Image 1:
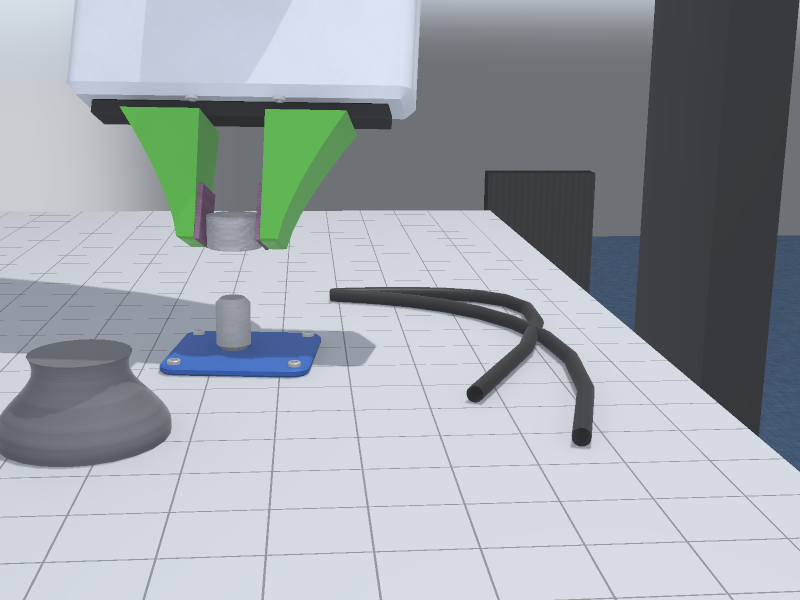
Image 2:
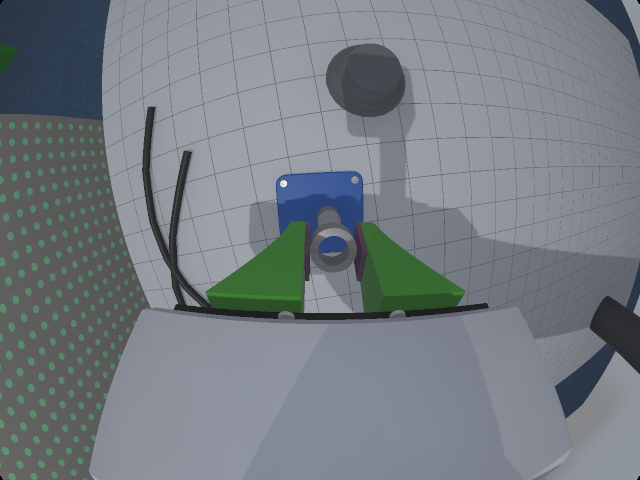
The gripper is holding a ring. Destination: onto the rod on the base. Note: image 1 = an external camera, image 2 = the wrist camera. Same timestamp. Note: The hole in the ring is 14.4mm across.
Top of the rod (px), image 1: [232, 297]
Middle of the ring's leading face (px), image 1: [235, 246]
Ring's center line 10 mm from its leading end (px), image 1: [234, 221]
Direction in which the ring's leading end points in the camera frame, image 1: [-0.01, 0.97, 0.23]
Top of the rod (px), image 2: [329, 222]
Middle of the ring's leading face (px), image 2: [331, 243]
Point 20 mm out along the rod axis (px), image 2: [331, 231]
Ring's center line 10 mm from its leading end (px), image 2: [333, 249]
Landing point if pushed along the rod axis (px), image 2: [329, 233]
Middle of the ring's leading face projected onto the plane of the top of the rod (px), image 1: [236, 293]
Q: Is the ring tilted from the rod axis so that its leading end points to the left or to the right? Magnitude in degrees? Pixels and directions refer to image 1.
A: 0.0 degrees
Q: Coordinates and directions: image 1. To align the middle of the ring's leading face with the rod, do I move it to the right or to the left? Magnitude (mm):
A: Left, 1.4 mm
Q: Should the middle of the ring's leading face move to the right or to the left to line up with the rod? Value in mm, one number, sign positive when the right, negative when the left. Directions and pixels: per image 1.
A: -1.4
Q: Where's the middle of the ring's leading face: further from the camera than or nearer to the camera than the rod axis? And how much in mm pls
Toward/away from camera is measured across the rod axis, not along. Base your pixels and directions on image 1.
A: Further, 6.1 mm
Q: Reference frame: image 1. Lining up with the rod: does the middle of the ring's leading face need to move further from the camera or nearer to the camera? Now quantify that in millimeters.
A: Nearer, 6.1 mm
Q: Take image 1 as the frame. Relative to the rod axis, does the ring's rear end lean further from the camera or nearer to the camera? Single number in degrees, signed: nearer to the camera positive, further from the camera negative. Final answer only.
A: 0.0
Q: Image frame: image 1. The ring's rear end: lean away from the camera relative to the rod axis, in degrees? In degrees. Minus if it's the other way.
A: 0.0
